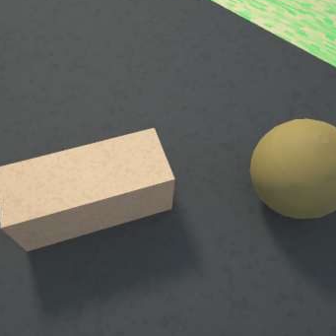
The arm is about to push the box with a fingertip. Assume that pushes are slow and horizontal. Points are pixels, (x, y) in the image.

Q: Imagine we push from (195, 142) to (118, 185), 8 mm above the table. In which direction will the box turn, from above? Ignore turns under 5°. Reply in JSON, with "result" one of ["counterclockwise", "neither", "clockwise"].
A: {"result": "neither"}
